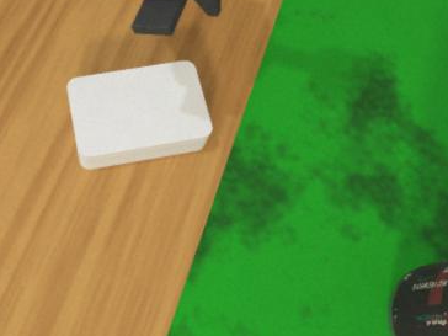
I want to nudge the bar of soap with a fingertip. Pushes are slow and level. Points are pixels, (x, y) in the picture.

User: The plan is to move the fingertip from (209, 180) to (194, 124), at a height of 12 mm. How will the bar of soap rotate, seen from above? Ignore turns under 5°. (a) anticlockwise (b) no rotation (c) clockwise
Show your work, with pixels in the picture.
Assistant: In the picture, it goes mostly up.
The center of mass is at (137, 114).
The push's line passes right of the center of mass.
Pushing up, right of the center of mass, turns it counterclockwise.
Answer: a
